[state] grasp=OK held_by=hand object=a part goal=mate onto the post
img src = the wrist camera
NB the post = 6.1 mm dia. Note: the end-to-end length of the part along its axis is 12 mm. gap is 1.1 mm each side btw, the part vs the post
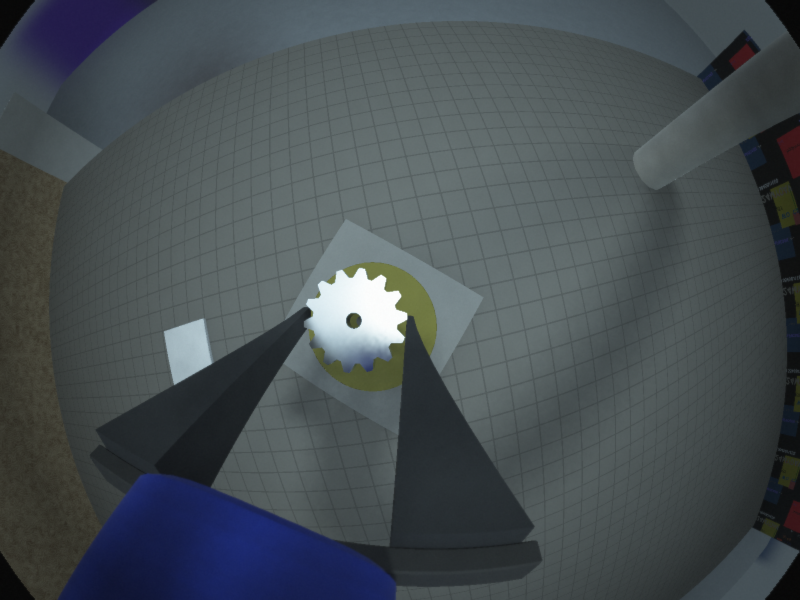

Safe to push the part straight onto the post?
Yes. It's lined up and straight, so push it straight on.
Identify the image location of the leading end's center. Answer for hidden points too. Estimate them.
(357, 321)
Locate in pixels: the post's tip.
(361, 321)
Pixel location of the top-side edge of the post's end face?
(361, 315)
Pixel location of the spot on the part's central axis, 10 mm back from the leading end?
(354, 320)
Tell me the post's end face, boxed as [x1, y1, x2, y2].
[356, 315, 366, 326]
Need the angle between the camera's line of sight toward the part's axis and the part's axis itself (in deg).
9.2
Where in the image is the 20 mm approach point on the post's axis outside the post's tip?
(355, 320)
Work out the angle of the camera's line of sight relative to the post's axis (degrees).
8.8
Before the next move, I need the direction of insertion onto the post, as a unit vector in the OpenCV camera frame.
[0.02, 0.09, 1.00]
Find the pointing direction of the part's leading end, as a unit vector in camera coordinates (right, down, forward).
[0.02, 0.09, 1.00]
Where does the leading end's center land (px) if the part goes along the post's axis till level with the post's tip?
(360, 321)
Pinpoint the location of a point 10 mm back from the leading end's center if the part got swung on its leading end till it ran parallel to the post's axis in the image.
(354, 320)
